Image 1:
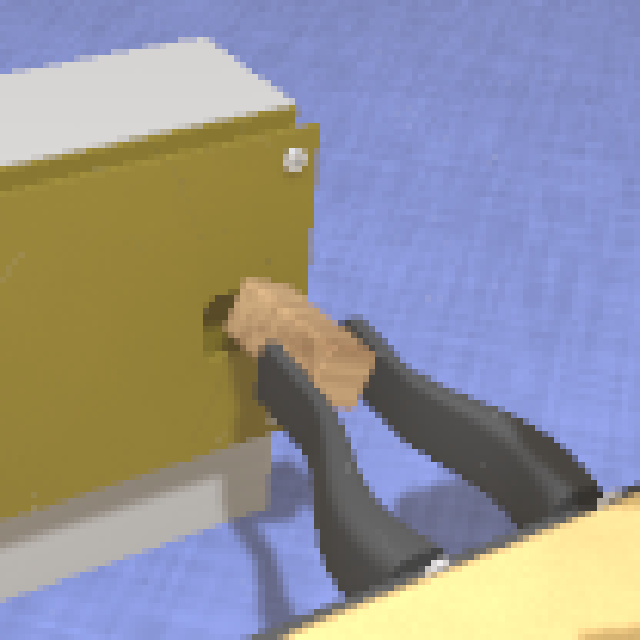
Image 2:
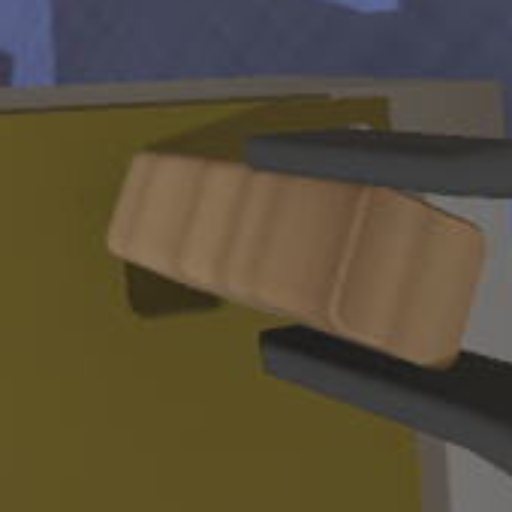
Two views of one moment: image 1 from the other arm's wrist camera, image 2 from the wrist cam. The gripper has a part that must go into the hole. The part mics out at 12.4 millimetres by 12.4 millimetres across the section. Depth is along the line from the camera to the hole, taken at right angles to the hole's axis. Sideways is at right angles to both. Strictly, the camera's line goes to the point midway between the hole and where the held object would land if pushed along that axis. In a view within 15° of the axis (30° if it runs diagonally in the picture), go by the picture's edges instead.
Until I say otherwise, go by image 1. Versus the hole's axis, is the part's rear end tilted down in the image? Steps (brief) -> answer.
Leading end at (257, 308)
20 mm back along its center line: (313, 356)
If it were straight, that would be at (312, 361)
The difference has a component of 4.6 px up in the image
At about 5.4 px/mm, that's 4.6 / 5.4 = 0.9 mm
Its rear end leans asin(0.9 / 20) = 3° that way, so its leading end points down in the image
So: No
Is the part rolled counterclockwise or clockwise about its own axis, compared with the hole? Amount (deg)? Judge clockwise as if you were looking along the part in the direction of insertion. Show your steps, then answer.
Across its leading end, its midline runs from (245, 336) to (269, 280)
Matched to the hole, that would run from (256, 336) to (258, 281)
So it's rolled about 25° clockwise
So: Clockwise, 25°
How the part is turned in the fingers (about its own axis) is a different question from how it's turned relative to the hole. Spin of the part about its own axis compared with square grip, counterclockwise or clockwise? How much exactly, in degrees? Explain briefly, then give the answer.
Across its leading end, its midline runs from (245, 336) to (269, 280)
Square in the fingers, that would run from (256, 336) to (258, 281)
So it's rolled about 25° clockwise
So: Clockwise, 25°
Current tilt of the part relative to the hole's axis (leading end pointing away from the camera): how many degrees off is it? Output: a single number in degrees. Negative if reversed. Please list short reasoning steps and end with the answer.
If it were straight, the part would be seen about 45° from end-on
It's seen about 43° from end-on
Its rear end leans 45 - 43 = 2° toward the camera, so its leading end points away from the camera
So: 2
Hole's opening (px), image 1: (235, 322)
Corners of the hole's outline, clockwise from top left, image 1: (205, 301), (268, 284), (264, 343), (203, 361)
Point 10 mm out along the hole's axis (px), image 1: (262, 348)
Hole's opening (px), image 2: (180, 250)
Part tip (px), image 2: (164, 216)
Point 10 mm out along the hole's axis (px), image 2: (252, 271)
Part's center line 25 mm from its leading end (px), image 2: (364, 265)
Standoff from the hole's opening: 1.0 mm
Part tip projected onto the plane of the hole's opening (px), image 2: (158, 214)
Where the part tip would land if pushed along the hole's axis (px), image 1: (254, 306)
